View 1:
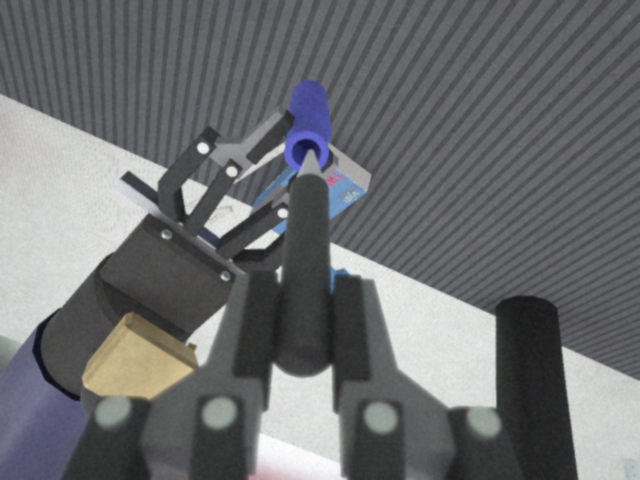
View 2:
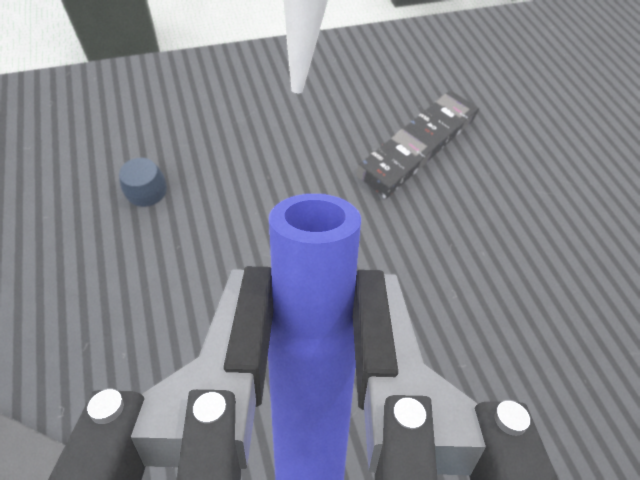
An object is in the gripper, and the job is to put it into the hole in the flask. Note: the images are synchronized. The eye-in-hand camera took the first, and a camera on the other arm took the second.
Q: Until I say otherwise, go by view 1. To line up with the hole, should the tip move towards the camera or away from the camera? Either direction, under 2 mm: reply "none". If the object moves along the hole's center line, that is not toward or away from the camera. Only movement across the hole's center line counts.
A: Away

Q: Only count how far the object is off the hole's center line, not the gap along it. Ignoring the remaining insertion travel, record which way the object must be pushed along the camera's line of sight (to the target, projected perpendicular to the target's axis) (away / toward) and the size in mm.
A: Away, 7.5 mm

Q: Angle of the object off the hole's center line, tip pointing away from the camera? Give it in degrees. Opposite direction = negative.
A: -9

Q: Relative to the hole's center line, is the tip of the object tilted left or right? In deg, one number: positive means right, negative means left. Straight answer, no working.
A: 0
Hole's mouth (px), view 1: (306, 153)
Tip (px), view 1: (311, 152)
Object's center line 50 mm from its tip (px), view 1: (307, 248)
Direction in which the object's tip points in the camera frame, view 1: [0.00, -0.61, 0.79]
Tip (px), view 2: (297, 90)
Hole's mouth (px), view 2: (315, 215)
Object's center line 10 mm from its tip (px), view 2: (302, 30)
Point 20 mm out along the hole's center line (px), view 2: (317, 109)
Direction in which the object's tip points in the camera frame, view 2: [-0.12, 0.76, 0.64]
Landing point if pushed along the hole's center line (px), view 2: (297, 196)
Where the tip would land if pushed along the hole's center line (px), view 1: (311, 134)

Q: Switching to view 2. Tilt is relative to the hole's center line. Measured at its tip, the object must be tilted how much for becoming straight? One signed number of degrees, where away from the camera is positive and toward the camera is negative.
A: -7°

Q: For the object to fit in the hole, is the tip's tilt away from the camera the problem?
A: Yes

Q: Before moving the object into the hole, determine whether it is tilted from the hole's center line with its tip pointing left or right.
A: Left

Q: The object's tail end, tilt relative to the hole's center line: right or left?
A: Right

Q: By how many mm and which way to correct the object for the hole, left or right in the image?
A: 3.4 mm right

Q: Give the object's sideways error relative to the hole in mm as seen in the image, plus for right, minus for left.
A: -3.4 mm
